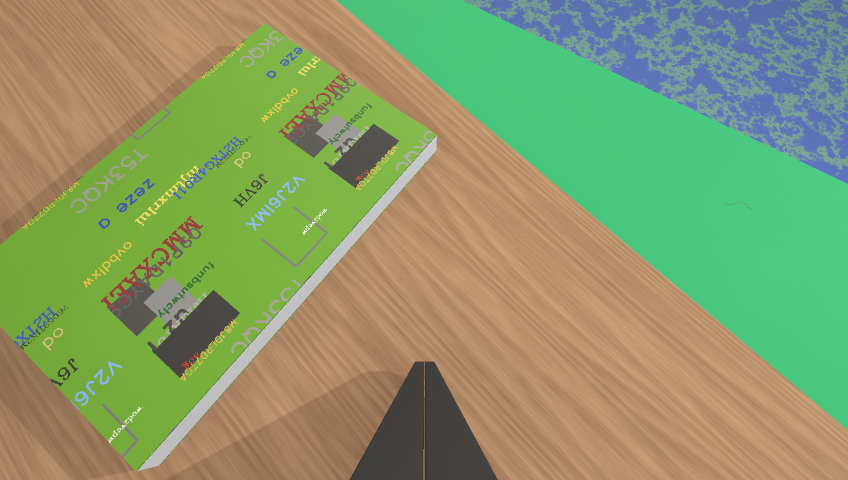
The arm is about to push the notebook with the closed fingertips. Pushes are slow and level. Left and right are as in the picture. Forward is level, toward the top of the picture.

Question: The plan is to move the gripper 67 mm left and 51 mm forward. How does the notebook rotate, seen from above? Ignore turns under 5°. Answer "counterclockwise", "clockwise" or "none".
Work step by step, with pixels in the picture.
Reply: The push goes from [424, 371] to [245, 228].
In the picture, it goes mostly left.
The center of mass is at [220, 209].
The push's line passes through the center of mass.
Pushing left, through the center of mass, slides it with almost no turn.
Answer: none

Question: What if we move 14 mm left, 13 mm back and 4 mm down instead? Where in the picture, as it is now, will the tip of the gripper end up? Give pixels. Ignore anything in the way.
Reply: [382, 412]
